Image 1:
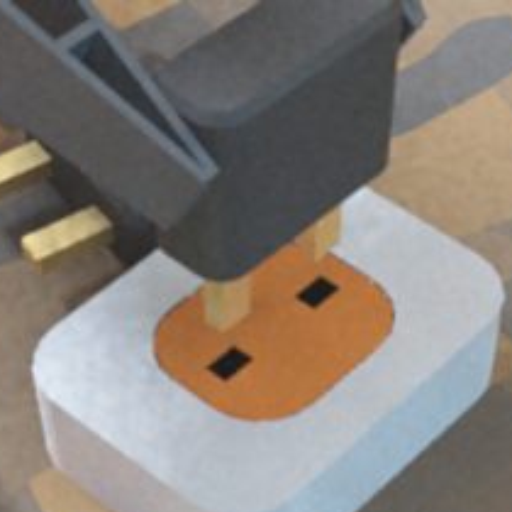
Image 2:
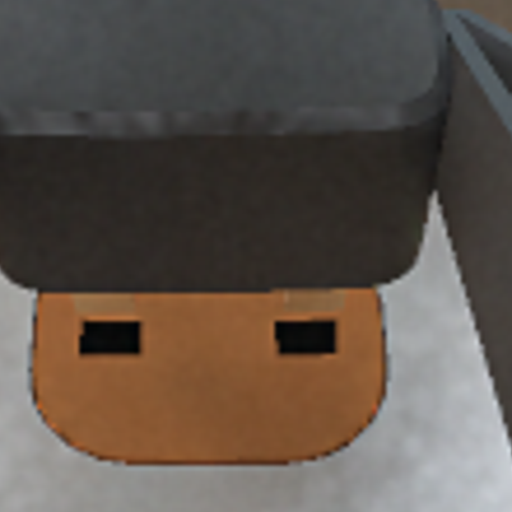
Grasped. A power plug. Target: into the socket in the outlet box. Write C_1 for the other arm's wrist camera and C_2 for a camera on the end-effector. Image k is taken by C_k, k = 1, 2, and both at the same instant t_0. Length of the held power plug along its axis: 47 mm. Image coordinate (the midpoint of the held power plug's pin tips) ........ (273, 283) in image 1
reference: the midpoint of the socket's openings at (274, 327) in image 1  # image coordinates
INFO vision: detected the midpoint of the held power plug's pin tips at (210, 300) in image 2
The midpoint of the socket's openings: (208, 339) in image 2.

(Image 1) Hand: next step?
It's lined up and straight, so slide it straight in.
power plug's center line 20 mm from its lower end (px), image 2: (205, 209)
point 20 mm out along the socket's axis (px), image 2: (209, 259)
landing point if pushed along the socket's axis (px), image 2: (209, 339)
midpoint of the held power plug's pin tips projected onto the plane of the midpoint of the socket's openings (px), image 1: (273, 327)
